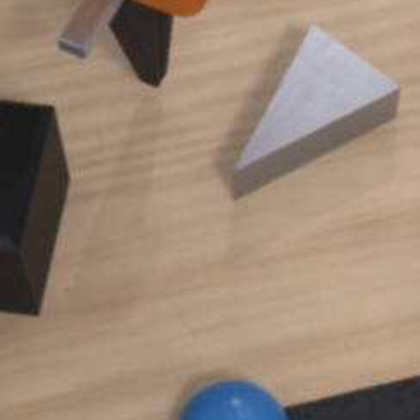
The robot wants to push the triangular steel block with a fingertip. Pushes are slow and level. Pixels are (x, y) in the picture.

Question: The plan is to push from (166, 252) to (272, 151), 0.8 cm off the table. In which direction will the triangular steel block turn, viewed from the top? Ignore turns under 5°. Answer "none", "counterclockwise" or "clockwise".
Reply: none
